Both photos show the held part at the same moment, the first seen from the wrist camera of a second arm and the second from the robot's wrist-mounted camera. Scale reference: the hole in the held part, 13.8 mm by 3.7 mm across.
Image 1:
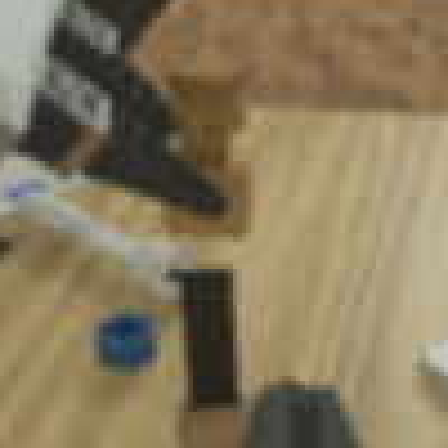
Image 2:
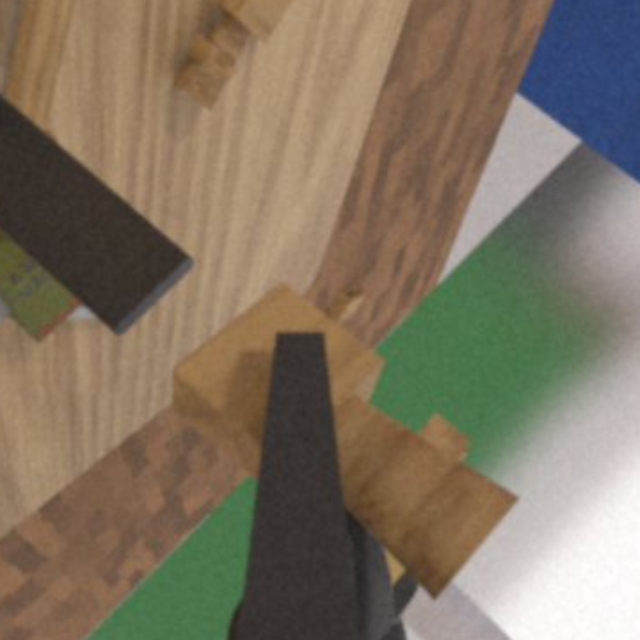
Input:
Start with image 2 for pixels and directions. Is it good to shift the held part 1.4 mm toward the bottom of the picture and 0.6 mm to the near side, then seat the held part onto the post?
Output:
No. Swing the held part's rear end 3° to the far side, pivoting on its leading end. Roll it 16° counterclockwise, as seen from its rear end. Then make that move, and slide it straight on.

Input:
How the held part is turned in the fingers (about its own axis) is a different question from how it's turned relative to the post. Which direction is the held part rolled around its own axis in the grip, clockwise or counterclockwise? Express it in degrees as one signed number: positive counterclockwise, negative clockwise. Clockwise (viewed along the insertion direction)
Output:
-16

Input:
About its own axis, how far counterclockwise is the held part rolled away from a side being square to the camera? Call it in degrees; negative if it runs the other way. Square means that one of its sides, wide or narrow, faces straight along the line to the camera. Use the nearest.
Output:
-31

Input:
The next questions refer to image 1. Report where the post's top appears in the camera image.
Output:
(205, 270)

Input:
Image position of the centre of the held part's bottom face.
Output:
(209, 229)

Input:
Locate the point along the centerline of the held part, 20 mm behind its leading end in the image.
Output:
(205, 145)

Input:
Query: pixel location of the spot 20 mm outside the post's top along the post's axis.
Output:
(200, 190)

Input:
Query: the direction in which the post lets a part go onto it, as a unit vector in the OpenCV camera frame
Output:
[0.03, 0.88, 0.47]

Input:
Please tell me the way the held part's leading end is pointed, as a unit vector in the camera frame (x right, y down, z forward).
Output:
[0.01, 0.91, 0.42]

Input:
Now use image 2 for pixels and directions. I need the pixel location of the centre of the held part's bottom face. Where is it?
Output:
(226, 343)

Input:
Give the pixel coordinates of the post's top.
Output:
(155, 296)

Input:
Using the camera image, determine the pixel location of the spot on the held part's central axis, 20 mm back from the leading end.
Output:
(358, 450)

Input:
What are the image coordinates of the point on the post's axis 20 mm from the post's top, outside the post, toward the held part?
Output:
(279, 405)

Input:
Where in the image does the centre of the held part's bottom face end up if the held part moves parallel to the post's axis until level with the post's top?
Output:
(164, 289)

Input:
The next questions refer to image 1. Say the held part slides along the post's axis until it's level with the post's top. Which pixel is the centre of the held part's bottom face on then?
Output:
(212, 270)

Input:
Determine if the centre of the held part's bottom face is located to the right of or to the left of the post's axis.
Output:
right

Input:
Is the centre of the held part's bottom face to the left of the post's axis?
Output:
no
